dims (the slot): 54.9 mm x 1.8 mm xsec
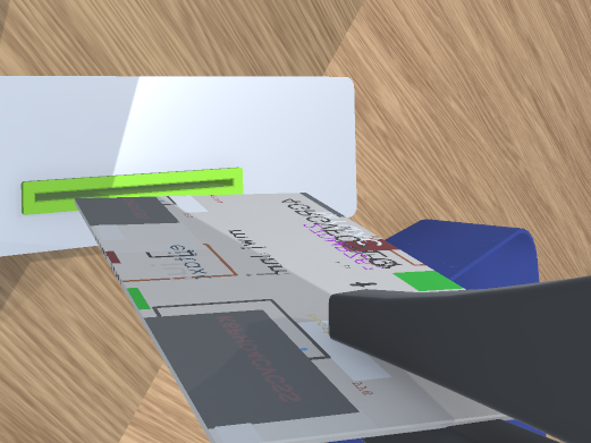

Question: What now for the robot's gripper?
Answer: Swing the held plastic card's back end 13° toward the top of the picture and 10° to the far side, pivoting on its tip. Shift the held plastic card 1 mm toward the bottom of the picture and 2 mm to the near side. Then slide it straight in.
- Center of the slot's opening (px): (141, 189)
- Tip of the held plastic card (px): (194, 197)
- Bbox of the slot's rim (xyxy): [37, 179, 232, 201]
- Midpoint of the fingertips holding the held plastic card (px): (345, 350)
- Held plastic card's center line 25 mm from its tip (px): (237, 235)
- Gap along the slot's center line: 22 mm
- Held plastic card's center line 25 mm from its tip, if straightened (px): (263, 209)
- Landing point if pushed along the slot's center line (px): (148, 188)
